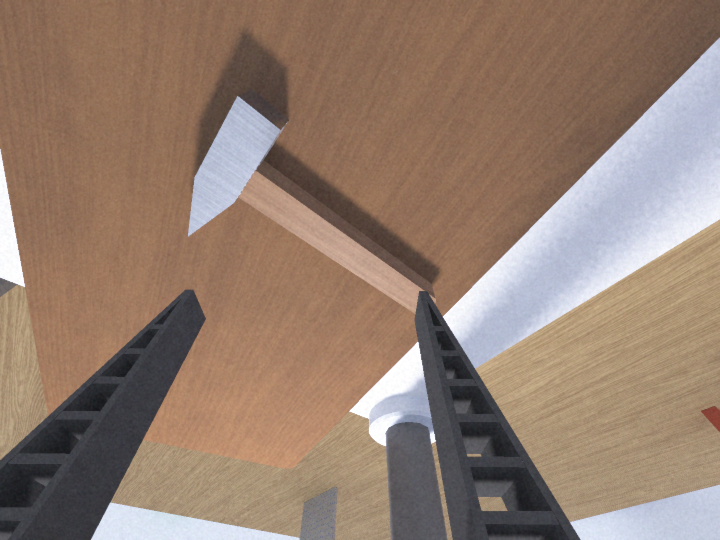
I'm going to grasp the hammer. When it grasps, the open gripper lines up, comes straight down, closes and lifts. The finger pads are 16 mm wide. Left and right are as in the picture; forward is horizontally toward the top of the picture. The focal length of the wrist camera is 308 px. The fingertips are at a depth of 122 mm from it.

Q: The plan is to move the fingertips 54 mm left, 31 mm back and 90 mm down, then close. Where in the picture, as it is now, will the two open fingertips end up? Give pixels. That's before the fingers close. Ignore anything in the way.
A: [190, 246] and [315, 247]

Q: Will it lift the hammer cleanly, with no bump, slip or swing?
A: No

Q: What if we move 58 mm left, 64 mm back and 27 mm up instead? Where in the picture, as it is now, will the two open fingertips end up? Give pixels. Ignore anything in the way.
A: [92, 447] and [281, 449]

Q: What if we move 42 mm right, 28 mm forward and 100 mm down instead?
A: [325, 154] and [468, 155]

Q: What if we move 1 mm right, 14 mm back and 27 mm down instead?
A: [232, 286] and [406, 287]

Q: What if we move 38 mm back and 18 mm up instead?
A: [210, 397] and [412, 399]

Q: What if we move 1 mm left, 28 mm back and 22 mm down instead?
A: [234, 314] and [403, 315]

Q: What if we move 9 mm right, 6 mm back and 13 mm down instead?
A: [236, 292] and [430, 294]

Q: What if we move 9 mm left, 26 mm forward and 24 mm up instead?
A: [106, 298] and [408, 300]

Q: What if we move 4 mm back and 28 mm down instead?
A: [226, 270] and [407, 271]
